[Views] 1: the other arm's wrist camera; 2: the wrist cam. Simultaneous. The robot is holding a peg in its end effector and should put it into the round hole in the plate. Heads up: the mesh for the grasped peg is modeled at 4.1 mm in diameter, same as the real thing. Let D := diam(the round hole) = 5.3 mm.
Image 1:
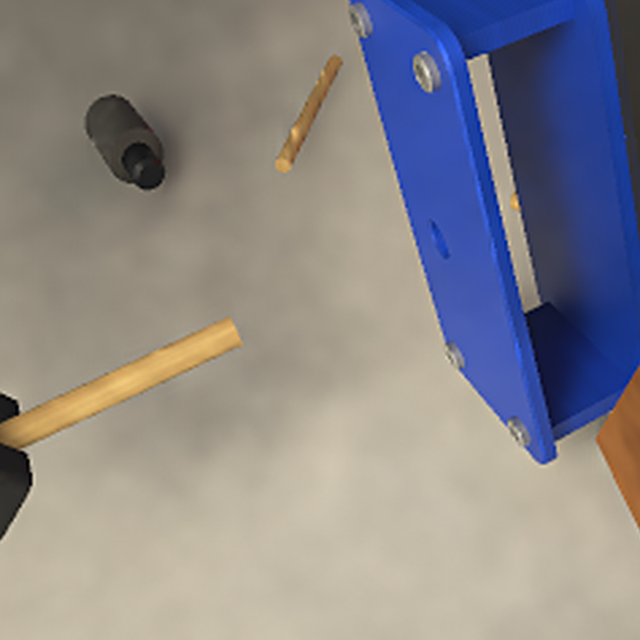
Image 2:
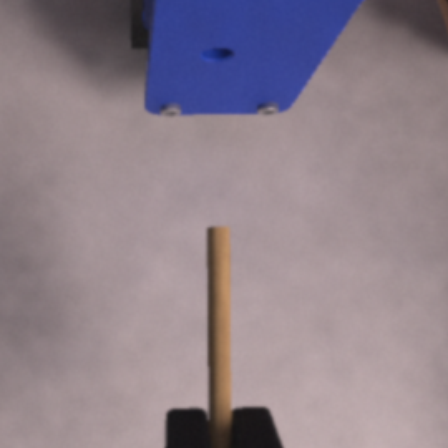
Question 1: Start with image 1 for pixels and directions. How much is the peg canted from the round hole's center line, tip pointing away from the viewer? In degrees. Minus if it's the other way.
0

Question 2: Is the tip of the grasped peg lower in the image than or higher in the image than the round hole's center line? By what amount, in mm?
0 mm

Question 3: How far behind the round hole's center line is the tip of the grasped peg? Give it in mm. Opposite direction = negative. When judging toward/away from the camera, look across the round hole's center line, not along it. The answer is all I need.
0
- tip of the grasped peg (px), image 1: (236, 330)
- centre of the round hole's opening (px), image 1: (438, 239)
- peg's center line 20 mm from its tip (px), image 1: (100, 394)
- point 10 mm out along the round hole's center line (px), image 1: (373, 270)
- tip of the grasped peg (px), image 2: (218, 228)
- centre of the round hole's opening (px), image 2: (217, 55)
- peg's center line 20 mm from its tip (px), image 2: (219, 341)
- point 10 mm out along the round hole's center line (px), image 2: (217, 113)
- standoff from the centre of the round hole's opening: 30 mm
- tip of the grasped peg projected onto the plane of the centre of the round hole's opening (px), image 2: (216, 54)
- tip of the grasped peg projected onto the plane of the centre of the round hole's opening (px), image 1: (437, 236)
